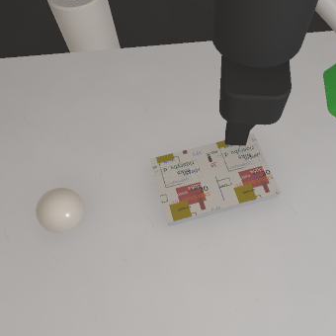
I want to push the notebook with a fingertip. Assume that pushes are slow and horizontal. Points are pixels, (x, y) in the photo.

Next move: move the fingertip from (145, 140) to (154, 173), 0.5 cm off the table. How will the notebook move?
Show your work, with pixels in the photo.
In the photo, it goes mostly down.
The center of mass is at (213, 177).
The push's line passes left of the center of mass.
Pushing down, left of the center of mass, turns it counterclockwise.
Answer: It slides, and turns counterclockwise by about 15° (seen from above).
